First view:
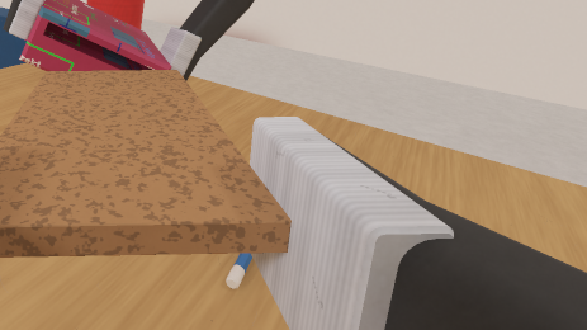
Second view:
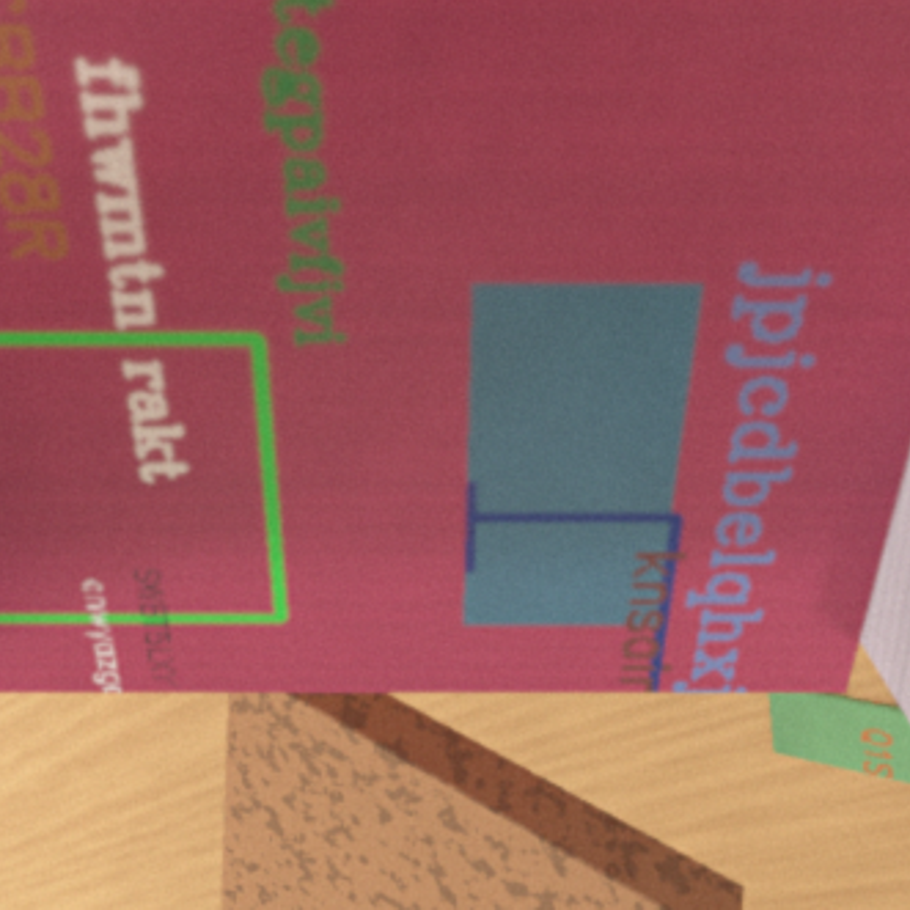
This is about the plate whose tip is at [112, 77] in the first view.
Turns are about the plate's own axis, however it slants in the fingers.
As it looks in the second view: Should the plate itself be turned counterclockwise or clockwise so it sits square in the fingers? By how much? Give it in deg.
0 degrees
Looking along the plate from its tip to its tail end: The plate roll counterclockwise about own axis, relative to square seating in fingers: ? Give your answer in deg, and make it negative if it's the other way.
0
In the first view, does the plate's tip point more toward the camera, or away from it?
away
